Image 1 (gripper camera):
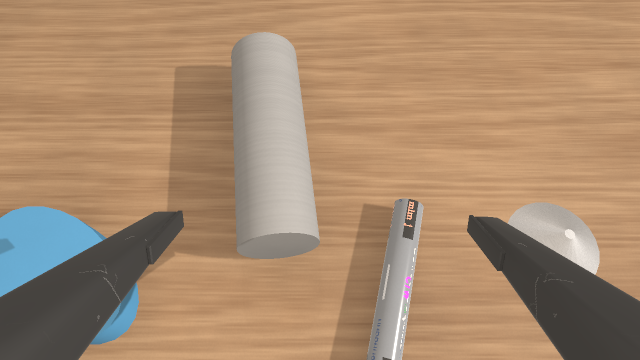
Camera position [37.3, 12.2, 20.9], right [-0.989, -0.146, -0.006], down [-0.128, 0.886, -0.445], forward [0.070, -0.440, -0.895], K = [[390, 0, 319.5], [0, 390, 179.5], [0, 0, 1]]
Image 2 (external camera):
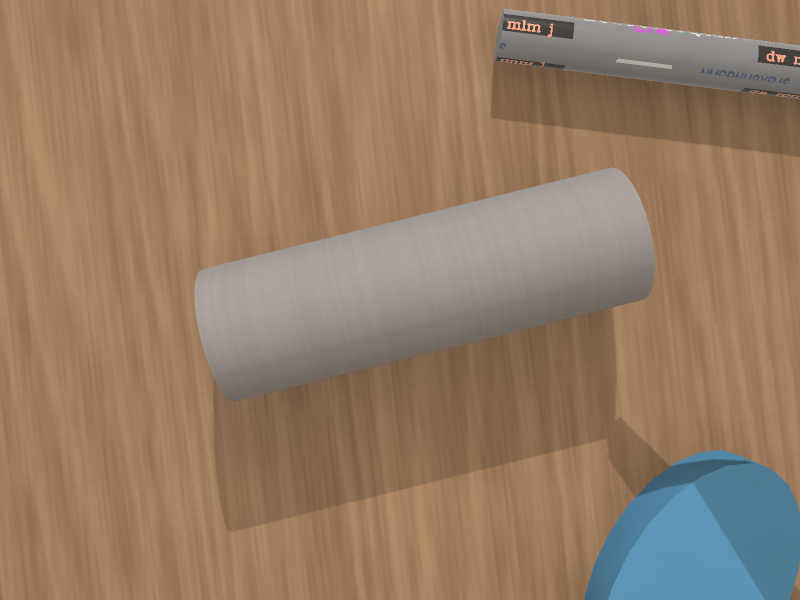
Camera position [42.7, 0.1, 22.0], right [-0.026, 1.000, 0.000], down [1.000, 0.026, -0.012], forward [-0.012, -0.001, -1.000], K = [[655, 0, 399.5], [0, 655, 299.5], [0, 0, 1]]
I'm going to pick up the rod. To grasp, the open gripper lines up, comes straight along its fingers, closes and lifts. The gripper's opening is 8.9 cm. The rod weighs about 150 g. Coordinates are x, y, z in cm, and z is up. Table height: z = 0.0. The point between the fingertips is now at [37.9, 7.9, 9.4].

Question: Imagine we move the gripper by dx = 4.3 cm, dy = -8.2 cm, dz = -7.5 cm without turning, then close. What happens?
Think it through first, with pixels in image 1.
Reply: Open fingertips: [195, 123] and [347, 125]
Their height above the table: 2.0 cm
Way in: clear.
The fingers overlap it by 3.3 cm from their tips.
Width at the pads: 4.1 cm
Once gripped, the pads press on it about 10° from head-on.
Weight: about 150 g
Center of mass: [270, 140]
The pads can hold that.
Answer: It's held firmly, and lifts cleanly.
